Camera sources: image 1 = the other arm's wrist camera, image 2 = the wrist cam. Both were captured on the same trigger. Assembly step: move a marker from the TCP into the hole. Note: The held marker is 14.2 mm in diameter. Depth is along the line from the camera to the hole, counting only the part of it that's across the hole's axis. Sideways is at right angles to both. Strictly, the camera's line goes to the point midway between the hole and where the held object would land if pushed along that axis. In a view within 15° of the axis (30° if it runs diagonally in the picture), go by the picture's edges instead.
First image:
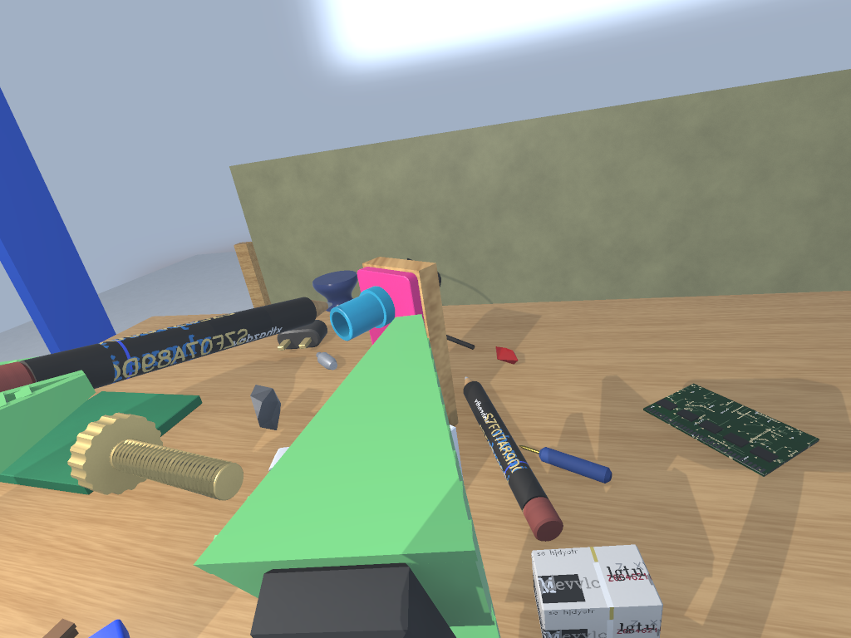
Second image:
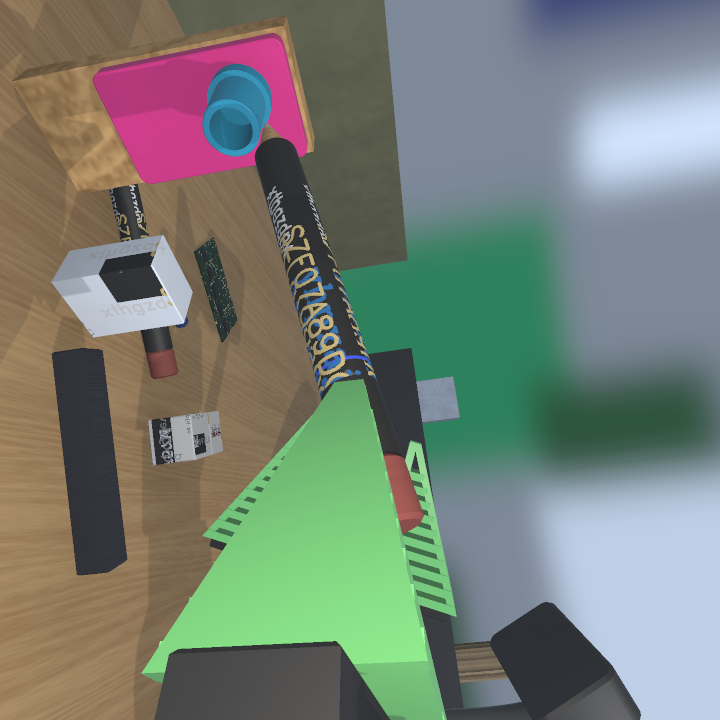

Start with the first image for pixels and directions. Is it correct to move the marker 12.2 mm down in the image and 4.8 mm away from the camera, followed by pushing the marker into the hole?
Not yet. Swing the marker's back end 6 degrees down in the image and 17 degrees away from the camera, pivoting on its leading end. Then make that move, and slide it straight in.

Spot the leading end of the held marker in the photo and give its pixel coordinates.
(331, 304)

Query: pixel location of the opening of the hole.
(340, 324)

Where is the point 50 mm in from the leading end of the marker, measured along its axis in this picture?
(254, 324)

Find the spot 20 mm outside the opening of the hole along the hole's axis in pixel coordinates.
(310, 339)

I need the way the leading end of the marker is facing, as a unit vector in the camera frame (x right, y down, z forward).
[0.51, -0.22, 0.83]

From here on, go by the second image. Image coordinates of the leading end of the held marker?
(266, 124)

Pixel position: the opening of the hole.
(231, 129)

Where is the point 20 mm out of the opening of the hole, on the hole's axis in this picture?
(223, 154)

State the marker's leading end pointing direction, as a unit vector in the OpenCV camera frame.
[-0.27, -0.81, 0.52]

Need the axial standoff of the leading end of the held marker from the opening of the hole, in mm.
2.4 mm

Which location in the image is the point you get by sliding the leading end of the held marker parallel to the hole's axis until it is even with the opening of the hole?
(266, 121)

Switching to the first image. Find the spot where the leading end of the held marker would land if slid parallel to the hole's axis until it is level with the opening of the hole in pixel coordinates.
(334, 302)

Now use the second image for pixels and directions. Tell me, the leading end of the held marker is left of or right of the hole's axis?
Right

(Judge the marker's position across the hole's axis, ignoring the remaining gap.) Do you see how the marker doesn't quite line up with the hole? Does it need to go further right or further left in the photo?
It needs to go further left.
